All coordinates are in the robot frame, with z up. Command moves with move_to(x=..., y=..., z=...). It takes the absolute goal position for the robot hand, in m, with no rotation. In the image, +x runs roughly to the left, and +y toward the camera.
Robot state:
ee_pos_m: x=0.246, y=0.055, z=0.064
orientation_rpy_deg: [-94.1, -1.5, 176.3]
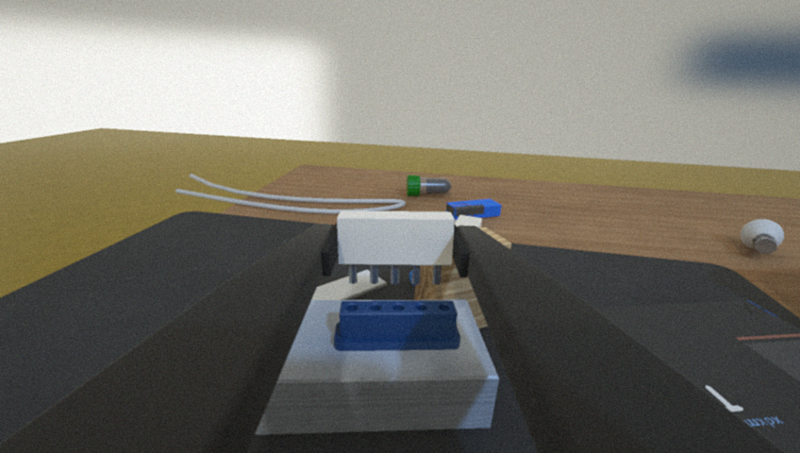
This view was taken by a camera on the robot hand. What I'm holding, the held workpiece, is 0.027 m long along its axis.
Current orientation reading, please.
[-94.1, -1.5, 176.3]
